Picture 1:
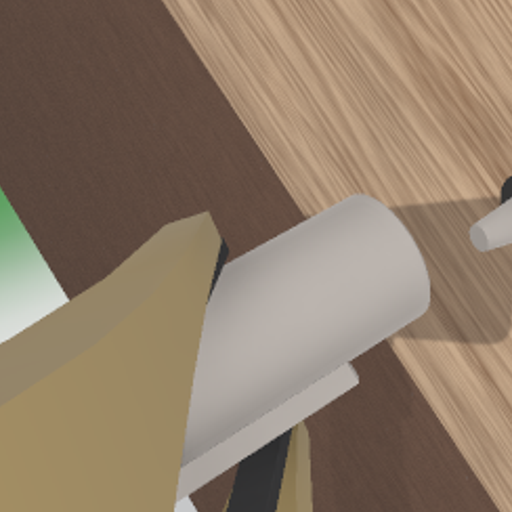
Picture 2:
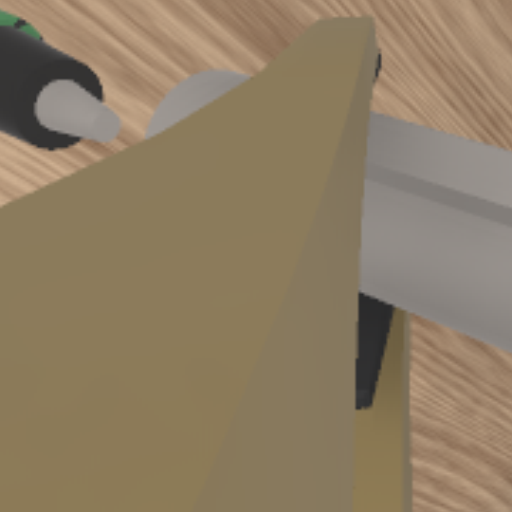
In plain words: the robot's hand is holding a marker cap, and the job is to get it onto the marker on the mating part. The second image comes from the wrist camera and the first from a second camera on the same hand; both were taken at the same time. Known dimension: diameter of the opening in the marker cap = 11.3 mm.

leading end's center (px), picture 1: (387, 255)
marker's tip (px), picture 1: (478, 238)
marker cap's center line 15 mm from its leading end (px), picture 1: (273, 323)
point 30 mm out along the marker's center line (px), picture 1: (240, 354)
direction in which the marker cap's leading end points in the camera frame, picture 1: [0.75, -0.51, 0.43]
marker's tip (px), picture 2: (106, 126)
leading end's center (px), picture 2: (210, 145)
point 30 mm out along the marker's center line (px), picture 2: (329, 233)
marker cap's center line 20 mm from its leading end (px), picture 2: (359, 197)
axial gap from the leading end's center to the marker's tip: 9.0 mm
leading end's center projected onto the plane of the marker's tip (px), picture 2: (150, 118)
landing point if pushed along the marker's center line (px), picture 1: (451, 225)
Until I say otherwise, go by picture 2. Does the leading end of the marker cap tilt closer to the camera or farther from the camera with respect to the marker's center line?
farther
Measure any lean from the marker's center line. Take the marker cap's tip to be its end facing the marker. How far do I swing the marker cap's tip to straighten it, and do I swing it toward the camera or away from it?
4°, toward the camera
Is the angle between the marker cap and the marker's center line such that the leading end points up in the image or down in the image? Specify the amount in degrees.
4 degrees down
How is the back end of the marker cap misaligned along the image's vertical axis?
Tilted up
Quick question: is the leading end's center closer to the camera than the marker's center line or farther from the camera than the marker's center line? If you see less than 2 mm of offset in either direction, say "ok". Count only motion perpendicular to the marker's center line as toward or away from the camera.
farther
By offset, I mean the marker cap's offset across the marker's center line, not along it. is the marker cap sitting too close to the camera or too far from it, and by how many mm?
too far from the camera, 4.0 mm
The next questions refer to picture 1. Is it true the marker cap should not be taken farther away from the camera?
Yes
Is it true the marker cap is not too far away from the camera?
No
